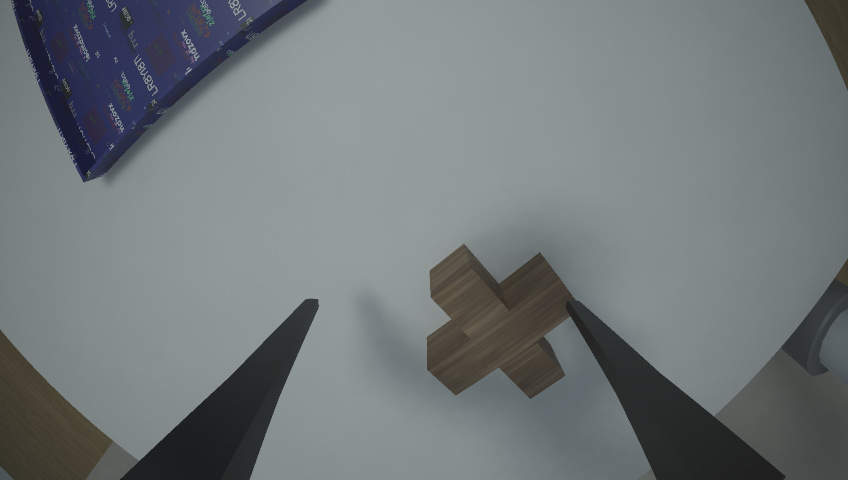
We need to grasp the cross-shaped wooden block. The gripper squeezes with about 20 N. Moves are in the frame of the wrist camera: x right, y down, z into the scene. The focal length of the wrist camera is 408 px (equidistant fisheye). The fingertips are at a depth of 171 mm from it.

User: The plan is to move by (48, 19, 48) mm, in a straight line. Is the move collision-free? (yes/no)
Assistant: yes

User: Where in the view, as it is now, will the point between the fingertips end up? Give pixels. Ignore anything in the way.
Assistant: (526, 324)
